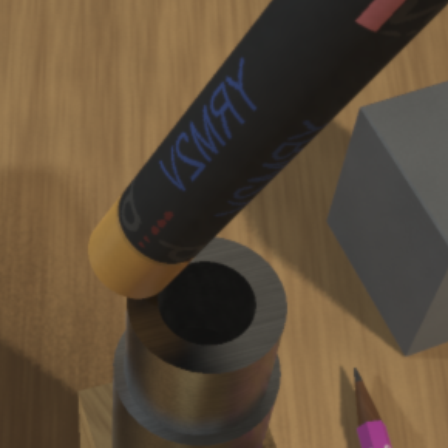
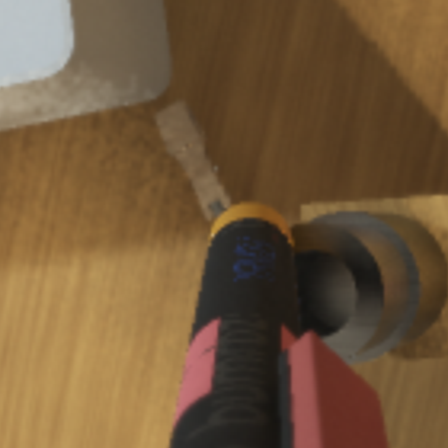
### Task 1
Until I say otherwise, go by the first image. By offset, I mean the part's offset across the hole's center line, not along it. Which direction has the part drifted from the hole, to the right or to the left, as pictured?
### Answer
It has drifted to the left.

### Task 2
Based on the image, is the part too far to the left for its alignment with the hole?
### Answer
Yes

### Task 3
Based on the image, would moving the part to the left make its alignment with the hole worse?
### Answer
Yes

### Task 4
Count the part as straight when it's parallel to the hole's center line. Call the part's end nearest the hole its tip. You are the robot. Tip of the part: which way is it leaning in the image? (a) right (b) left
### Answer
b

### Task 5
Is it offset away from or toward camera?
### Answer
Away

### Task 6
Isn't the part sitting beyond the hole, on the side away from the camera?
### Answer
Yes

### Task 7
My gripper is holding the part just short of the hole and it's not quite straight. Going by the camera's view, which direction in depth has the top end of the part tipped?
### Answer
Toward the camera

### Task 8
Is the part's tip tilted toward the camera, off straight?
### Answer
No.

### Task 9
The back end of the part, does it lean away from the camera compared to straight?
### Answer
No
